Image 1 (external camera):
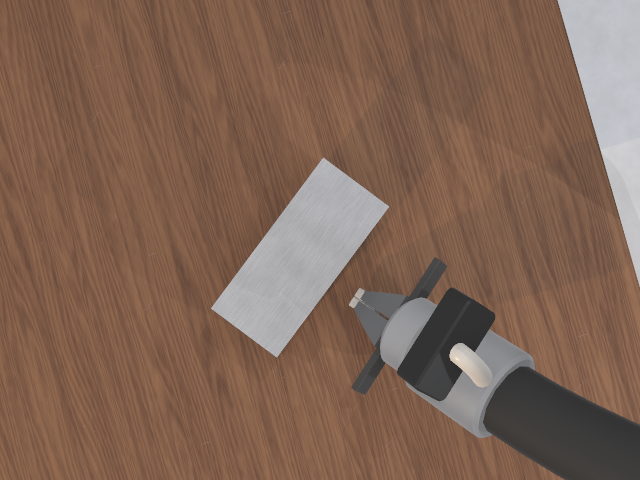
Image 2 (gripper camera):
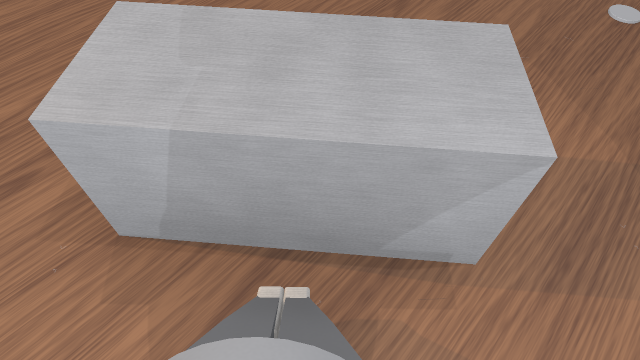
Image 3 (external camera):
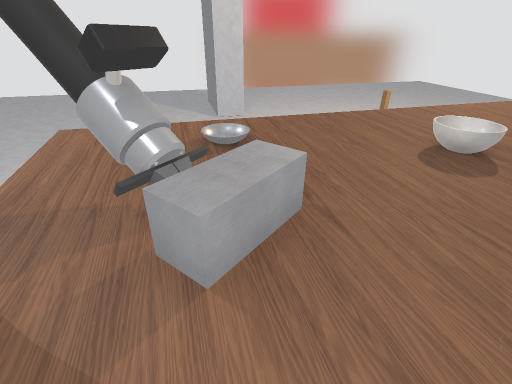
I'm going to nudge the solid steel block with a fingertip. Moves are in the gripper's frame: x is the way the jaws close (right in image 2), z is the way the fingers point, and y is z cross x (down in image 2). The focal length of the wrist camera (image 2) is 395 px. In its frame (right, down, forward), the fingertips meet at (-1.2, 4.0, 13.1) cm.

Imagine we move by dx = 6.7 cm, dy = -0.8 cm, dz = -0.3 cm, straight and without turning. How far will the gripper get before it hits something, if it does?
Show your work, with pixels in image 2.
Path of the gripper's tip: (284, 301) to (493, 286)
Height above the table: 1.2 cm to 2.0 cm
Nothing is in the way.
Answer: All the way
